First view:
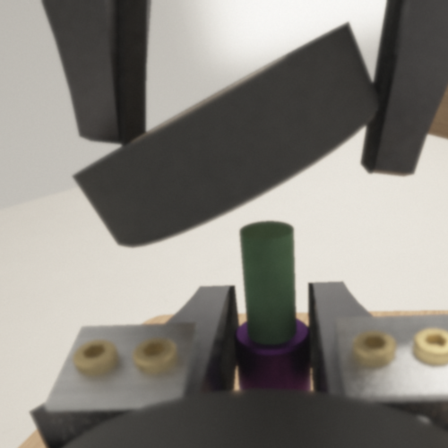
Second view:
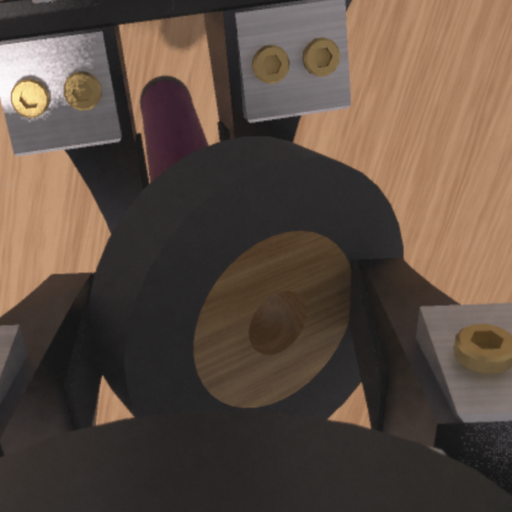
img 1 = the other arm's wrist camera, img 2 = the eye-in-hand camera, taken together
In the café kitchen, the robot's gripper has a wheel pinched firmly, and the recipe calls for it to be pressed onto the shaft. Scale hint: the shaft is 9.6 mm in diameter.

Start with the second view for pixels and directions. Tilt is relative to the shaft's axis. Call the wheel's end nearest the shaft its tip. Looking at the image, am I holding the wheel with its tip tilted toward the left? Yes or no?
Yes
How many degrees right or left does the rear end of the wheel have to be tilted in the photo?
24° left.
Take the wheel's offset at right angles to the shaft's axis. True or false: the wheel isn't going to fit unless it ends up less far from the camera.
True
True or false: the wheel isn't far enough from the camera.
False
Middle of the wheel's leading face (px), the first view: (244, 172)
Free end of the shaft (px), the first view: (266, 229)
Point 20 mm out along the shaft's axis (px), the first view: (259, 106)
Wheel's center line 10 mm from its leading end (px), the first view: (215, 115)
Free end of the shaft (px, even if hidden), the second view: (204, 259)
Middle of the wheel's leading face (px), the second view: (231, 289)
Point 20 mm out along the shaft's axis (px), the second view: (219, 319)
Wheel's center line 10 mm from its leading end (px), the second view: (268, 316)
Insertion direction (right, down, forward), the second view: [-0.13, -0.49, 0.86]
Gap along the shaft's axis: 9.7 mm
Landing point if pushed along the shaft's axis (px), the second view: (223, 262)
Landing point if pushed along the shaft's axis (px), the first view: (248, 228)
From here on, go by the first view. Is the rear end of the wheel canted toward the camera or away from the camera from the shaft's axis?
Away
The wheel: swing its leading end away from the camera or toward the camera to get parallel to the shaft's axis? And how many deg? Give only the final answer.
Away, 4°
